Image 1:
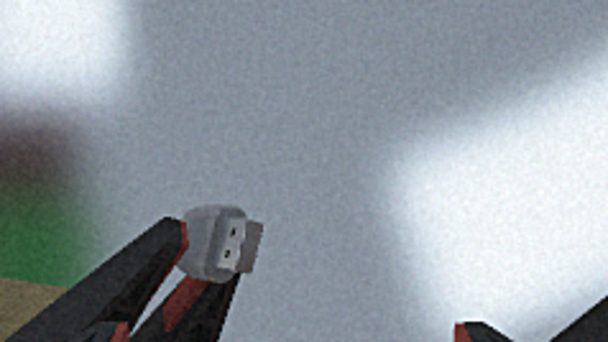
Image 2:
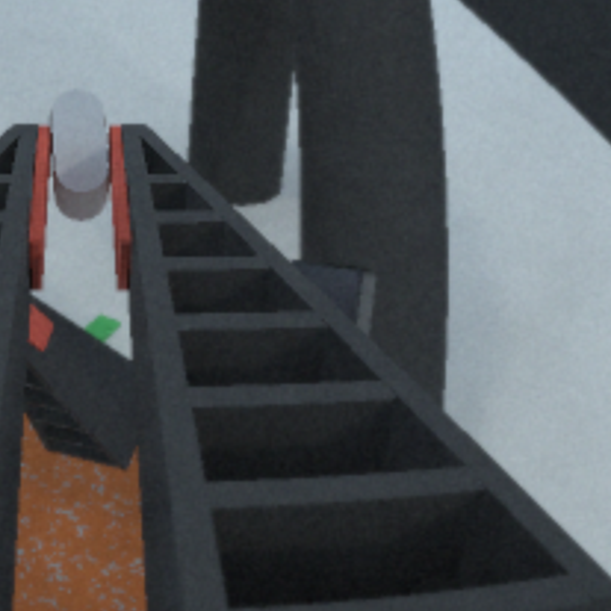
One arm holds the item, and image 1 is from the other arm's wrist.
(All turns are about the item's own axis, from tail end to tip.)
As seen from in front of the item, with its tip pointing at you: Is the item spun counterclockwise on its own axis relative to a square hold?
No
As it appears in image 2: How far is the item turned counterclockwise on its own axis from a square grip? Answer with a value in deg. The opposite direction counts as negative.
4
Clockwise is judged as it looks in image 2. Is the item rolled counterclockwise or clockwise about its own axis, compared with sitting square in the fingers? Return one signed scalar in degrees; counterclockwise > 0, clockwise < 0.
4
